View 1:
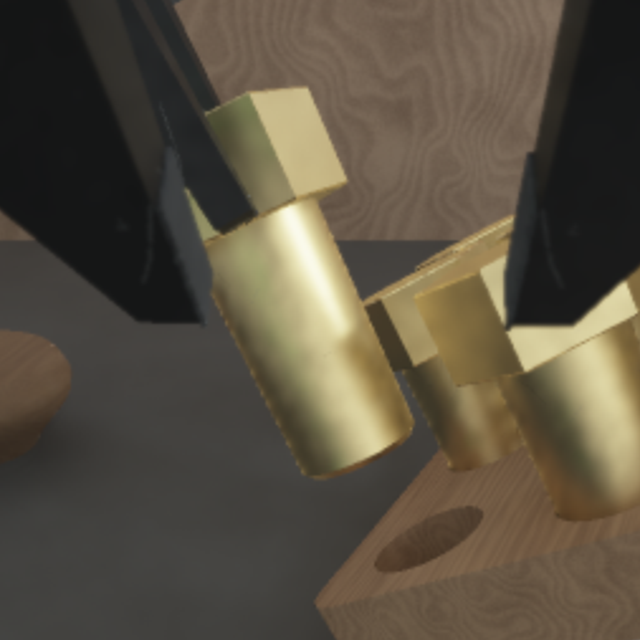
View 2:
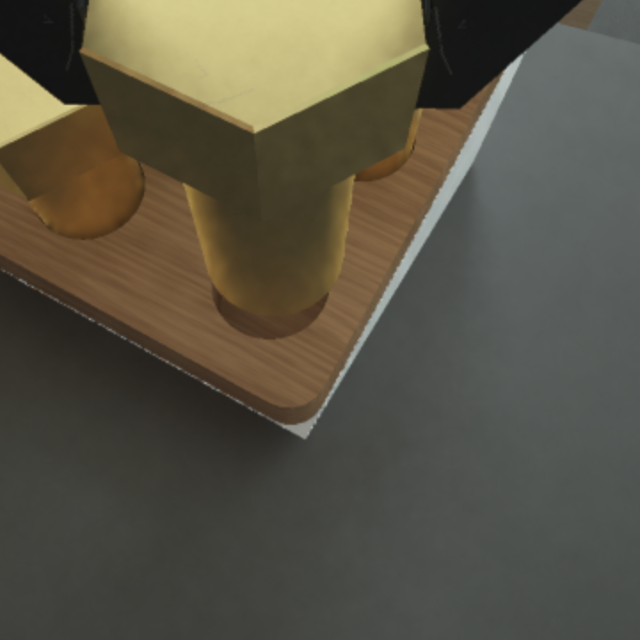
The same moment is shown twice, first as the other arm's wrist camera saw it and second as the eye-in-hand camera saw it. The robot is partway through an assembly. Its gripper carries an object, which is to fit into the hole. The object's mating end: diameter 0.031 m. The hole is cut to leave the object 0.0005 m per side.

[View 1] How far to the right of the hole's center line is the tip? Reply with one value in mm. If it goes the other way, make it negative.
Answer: -5
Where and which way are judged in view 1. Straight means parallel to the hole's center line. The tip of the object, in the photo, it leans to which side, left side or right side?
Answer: left
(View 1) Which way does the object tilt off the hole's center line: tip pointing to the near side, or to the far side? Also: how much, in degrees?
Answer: 1° to the far side
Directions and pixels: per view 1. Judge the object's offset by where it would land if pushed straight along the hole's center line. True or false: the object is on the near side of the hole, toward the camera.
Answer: True
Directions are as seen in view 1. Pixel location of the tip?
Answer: [361, 453]
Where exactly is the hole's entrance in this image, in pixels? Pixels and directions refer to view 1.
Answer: [428, 538]
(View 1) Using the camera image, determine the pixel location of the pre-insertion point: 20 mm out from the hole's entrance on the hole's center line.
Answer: [393, 473]
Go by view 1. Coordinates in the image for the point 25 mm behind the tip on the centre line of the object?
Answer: [317, 361]
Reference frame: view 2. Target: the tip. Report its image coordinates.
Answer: [274, 255]
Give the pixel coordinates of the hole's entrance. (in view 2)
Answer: [270, 282]
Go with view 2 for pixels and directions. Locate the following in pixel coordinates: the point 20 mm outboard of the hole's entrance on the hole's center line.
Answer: [266, 252]
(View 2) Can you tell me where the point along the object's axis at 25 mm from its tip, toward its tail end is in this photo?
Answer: [270, 198]
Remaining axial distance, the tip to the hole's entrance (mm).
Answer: 29 mm
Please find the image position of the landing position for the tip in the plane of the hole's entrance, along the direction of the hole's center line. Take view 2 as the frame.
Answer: [279, 298]
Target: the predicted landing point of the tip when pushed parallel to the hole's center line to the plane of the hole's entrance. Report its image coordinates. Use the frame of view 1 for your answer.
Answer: [413, 549]
